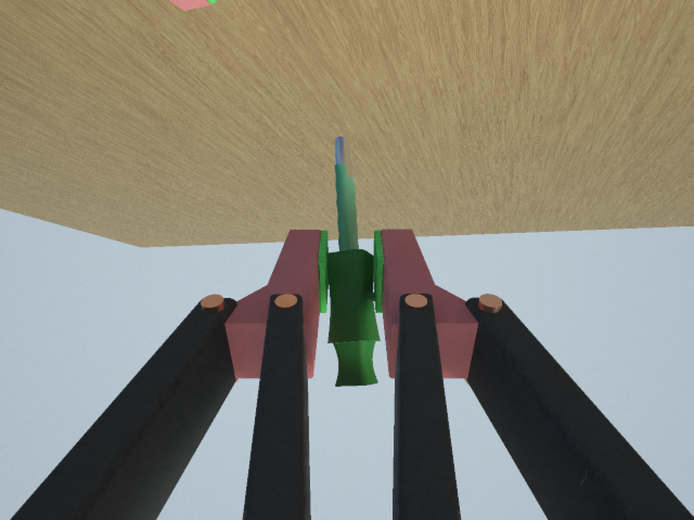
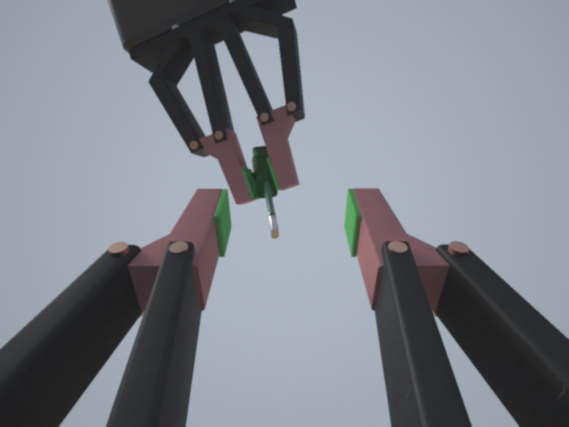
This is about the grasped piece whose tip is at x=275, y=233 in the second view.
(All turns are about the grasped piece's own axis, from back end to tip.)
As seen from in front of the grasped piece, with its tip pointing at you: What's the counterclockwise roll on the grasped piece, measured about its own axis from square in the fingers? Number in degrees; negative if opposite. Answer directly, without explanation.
-20
